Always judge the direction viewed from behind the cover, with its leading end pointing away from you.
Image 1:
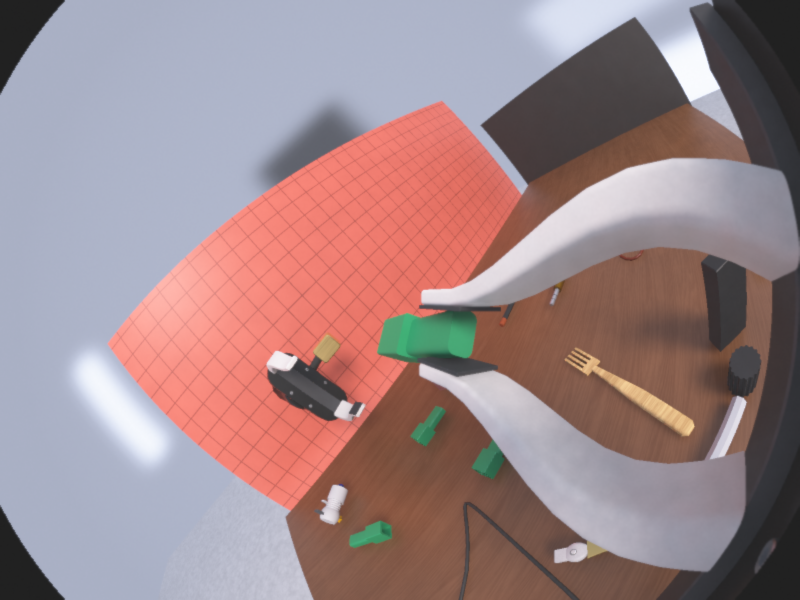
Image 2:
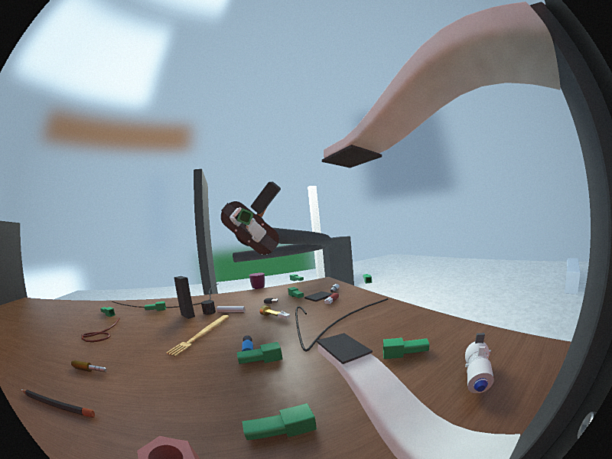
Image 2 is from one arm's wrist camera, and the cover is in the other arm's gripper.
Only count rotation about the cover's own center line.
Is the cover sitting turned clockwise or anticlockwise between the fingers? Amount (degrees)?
18° clockwise

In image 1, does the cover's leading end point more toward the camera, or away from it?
Away

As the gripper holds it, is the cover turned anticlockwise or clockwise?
Clockwise

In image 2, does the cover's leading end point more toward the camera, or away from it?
Toward
